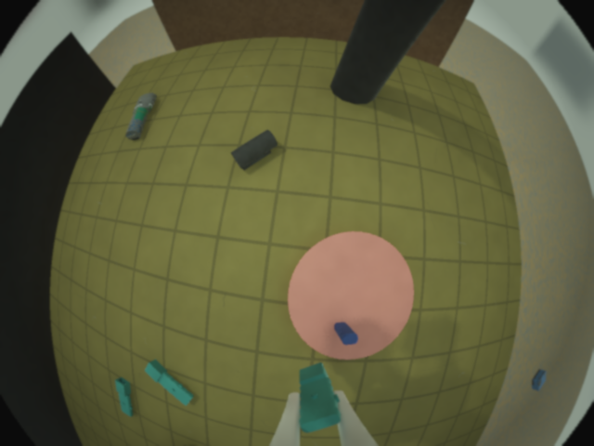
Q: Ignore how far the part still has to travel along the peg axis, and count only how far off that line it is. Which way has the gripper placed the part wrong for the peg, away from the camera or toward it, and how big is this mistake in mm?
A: Away from the camera, 13 mm.

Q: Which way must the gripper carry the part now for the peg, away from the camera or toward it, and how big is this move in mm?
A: Toward the camera, 13 mm.

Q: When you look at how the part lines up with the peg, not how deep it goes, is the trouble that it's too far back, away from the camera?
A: Yes

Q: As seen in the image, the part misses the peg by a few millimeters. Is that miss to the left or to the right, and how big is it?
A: To the left, 27 mm

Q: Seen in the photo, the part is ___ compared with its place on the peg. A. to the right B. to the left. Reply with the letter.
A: B

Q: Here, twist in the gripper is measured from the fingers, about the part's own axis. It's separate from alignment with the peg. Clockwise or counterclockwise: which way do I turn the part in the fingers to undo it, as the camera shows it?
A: clockwise

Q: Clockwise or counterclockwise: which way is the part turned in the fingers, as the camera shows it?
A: counterclockwise

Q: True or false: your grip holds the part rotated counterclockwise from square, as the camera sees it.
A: True

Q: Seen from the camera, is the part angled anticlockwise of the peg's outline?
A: Yes

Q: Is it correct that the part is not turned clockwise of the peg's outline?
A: Yes

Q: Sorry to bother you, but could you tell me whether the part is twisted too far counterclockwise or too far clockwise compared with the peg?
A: Counterclockwise
